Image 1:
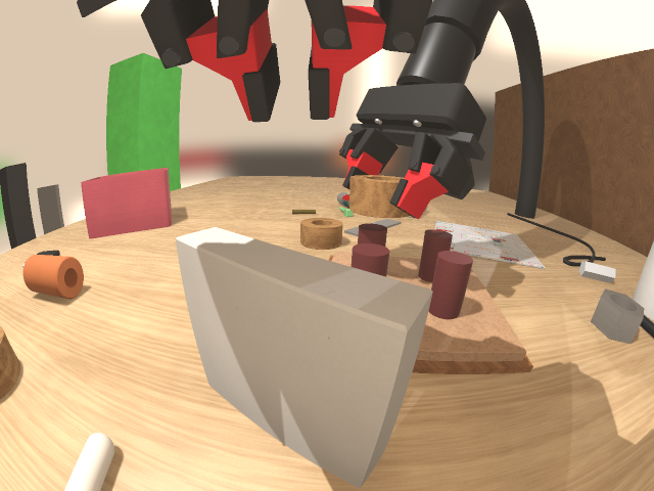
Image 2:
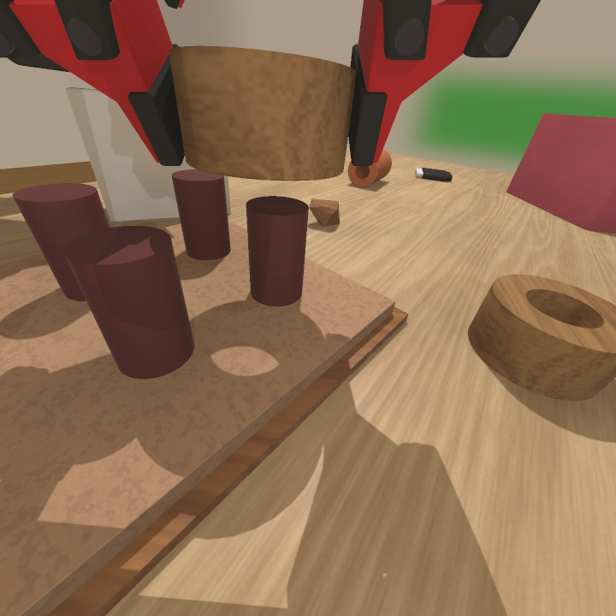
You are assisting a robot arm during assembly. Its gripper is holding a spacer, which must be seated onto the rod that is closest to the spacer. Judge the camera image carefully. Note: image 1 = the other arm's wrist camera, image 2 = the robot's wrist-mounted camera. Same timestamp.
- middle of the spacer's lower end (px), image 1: [381, 210]
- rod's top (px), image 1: [373, 227]
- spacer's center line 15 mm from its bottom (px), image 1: [382, 186]
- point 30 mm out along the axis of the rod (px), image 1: [376, 180]
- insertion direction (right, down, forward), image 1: [-0.03, 0.95, 0.33]
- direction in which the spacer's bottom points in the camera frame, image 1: [-0.01, 0.94, 0.34]
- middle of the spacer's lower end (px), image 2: [267, 164]
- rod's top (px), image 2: [277, 205]
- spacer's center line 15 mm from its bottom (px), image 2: [267, 94]
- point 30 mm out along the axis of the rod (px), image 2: [279, 77]
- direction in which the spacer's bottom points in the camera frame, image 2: [-0.07, 0.82, 0.57]
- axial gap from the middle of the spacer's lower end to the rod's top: 11 mm
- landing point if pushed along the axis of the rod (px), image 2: [267, 207]
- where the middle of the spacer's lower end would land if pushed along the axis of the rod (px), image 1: [379, 227]
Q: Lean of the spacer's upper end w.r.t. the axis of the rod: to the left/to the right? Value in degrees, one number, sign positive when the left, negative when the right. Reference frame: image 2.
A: 0.1
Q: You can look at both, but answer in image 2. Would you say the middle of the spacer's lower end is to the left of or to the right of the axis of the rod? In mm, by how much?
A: left, 3 mm
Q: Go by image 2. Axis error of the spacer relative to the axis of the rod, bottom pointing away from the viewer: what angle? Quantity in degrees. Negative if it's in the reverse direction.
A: -1.7
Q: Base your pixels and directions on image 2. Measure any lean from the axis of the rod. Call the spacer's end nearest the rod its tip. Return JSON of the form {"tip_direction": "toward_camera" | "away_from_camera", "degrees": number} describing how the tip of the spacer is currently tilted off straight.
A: {"tip_direction": "toward_camera", "degrees": 1.7}
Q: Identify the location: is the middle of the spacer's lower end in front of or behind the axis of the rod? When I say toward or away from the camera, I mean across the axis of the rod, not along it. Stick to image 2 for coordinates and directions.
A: in front
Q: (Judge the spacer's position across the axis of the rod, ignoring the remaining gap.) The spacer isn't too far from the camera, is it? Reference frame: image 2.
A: No, it isn't.
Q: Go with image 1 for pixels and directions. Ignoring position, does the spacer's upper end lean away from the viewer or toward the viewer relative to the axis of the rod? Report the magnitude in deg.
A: toward, 1.3°
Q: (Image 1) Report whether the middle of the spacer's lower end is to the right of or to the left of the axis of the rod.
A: right
